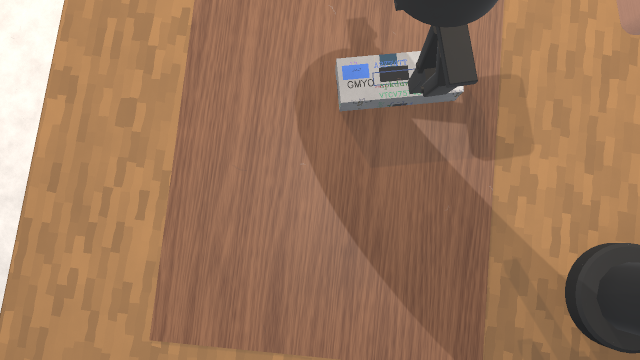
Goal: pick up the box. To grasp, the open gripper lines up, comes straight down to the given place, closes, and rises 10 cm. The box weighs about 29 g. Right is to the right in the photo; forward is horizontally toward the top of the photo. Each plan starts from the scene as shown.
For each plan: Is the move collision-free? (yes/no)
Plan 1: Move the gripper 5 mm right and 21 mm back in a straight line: yes
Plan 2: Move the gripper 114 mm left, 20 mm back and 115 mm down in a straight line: no
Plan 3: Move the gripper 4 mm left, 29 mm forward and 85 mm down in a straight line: no
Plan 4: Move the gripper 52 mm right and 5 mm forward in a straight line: yes
